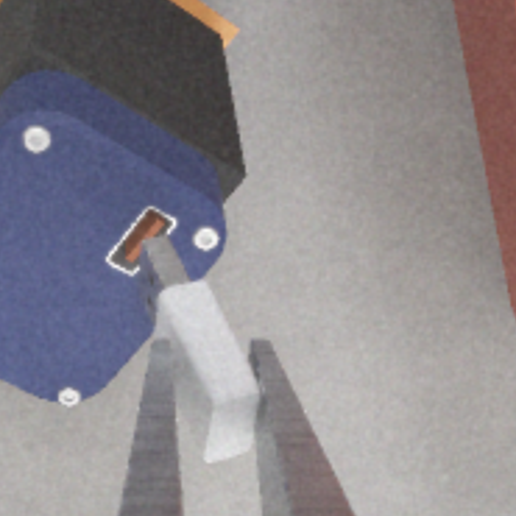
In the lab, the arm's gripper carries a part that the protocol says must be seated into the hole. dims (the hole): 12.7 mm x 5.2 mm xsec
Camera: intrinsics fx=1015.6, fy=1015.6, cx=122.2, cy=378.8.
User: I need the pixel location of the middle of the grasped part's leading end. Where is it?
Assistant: (151,262)

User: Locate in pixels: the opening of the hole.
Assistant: (140,241)

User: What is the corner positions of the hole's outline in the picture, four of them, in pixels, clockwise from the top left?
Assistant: (149,207), (175,222), (132,273), (107,260)

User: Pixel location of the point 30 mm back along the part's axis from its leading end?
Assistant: (222,408)

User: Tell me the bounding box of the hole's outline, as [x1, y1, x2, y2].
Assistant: [107, 207, 175, 273]

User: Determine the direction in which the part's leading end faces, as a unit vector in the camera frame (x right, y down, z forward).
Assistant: [-0.32, -0.76, 0.56]

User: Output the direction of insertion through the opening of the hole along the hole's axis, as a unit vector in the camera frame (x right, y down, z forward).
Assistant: [0.00, -0.66, 0.75]

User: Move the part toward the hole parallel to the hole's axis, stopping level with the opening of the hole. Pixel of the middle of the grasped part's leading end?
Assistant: (150,228)

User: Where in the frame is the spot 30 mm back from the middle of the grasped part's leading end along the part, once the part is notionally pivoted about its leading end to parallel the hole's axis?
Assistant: (156,388)

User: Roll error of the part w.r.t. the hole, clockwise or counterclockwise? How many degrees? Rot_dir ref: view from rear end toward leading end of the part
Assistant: Counterclockwise, 33.9 degrees

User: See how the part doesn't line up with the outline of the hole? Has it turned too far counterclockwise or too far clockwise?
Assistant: counterclockwise

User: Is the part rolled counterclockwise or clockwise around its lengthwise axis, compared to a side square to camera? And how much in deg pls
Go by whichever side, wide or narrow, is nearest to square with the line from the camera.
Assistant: Clockwise, 20.6 degrees

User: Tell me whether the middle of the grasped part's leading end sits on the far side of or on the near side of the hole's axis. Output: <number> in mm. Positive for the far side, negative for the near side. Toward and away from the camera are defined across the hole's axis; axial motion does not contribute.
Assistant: -2

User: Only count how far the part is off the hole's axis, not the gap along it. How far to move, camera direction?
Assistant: 2 mm away from the camera.

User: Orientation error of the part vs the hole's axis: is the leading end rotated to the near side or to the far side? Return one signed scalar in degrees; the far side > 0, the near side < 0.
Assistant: -13.0

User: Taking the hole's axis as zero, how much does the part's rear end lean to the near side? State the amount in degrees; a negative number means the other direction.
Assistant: -13.0

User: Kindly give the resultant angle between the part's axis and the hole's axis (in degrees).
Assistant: 22.4 degrees
